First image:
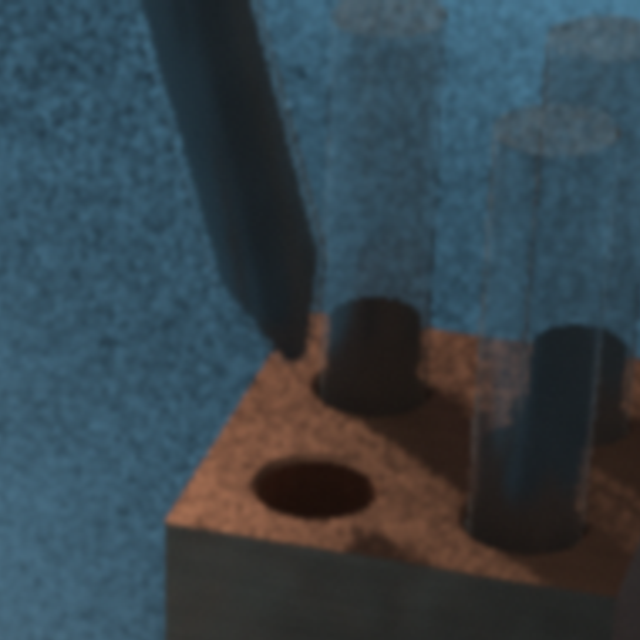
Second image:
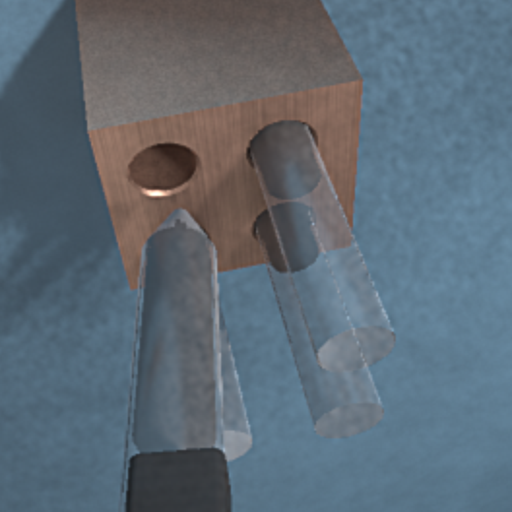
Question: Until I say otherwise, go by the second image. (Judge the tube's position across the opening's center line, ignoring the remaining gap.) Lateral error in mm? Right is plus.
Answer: 1.5 mm

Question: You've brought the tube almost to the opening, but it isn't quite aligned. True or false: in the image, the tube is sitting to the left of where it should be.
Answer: False

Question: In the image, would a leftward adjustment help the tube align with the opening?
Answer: Yes

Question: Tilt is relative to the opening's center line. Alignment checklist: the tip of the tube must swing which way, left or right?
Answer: left

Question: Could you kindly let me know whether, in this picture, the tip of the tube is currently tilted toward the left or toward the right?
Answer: The tip is tilted toward the right.

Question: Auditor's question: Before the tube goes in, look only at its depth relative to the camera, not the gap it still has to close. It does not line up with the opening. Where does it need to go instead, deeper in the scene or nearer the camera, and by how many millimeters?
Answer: Deeper in the scene, 3.7 mm

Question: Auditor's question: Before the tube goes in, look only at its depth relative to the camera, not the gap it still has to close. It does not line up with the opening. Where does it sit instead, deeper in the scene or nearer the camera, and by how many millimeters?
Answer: Nearer the camera, 3.7 mm

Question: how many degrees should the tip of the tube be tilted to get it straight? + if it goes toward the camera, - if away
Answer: +13°

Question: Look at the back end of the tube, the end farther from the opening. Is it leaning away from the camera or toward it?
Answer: Toward it
